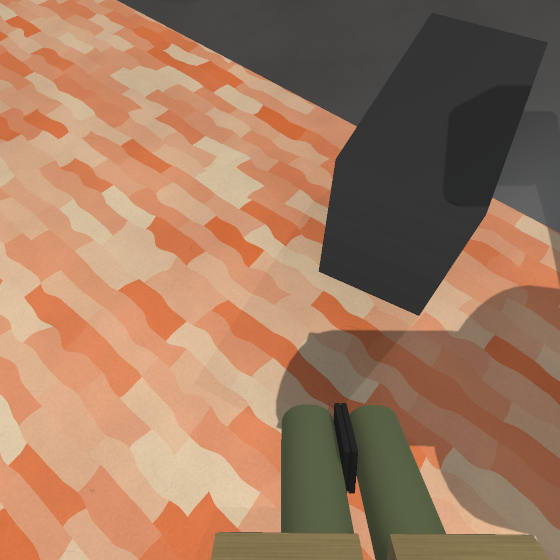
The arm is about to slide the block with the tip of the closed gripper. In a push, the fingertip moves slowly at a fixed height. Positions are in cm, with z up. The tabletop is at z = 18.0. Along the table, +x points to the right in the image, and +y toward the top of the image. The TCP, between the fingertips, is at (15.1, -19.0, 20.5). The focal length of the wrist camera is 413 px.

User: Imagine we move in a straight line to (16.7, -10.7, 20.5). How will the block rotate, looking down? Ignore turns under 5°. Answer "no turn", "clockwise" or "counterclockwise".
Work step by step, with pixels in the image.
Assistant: The push goes from (339, 421) to (366, 191).
In the image, it goes mostly up.
The center of mass is at (425, 164). Projected to the push's height, it's at (421, 174).
The push's line passes left of the center of mass.
Pushing up, left of the center of mass, turns it clockwise.
Answer: clockwise

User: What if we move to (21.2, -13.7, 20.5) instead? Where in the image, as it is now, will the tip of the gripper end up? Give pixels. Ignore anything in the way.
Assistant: (510, 258)

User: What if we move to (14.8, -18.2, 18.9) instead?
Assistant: (322, 406)

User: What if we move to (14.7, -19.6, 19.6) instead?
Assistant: (323, 450)
